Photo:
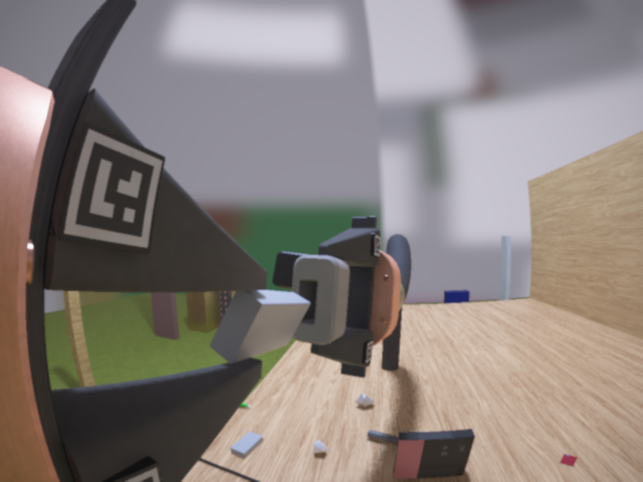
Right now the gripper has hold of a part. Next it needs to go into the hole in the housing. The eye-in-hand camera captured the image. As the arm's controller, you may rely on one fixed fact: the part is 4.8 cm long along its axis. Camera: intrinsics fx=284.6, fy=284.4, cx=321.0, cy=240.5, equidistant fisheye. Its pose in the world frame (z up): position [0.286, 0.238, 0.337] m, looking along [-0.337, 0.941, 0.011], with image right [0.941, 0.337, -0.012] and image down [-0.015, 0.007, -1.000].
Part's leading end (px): (289, 318)
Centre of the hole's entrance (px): (306, 302)
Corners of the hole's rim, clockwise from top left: (298, 279), (317, 281), (313, 324), (295, 322)
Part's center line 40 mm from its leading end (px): (247, 324)
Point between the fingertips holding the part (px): (257, 324)
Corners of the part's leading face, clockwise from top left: (292, 291), (311, 302), (287, 345), (270, 333)
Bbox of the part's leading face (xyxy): [270, 291, 311, 345]
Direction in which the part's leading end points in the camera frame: [0.28, 0.20, 0.94]
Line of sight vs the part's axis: 22.6°
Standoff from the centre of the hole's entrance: 25 mm
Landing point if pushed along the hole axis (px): (309, 314)

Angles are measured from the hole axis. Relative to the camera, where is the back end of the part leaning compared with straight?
Toward the camera

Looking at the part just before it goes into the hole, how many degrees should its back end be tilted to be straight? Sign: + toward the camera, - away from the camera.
-3.8°

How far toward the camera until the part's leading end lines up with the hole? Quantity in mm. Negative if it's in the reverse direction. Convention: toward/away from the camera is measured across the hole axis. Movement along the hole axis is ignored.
-1

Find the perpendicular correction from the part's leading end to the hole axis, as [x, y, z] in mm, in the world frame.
[-2.4, 1.1, 7.0]

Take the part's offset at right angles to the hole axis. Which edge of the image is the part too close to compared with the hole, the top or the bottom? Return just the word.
bottom

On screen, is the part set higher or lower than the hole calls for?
lower

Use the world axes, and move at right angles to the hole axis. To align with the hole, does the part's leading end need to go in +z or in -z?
+z

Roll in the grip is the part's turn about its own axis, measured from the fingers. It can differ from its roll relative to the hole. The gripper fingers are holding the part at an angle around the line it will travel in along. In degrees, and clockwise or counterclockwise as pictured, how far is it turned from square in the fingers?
24.5 degrees, clockwise

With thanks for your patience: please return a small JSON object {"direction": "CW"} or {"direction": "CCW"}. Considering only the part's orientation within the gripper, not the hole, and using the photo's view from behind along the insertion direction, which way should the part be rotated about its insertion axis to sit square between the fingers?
{"direction": "CCW"}

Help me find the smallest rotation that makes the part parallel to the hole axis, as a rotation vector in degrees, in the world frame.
[2, -1, -3]

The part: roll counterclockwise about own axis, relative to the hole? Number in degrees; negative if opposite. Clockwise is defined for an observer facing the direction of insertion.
-24.4

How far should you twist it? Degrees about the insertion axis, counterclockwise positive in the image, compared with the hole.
+24.4
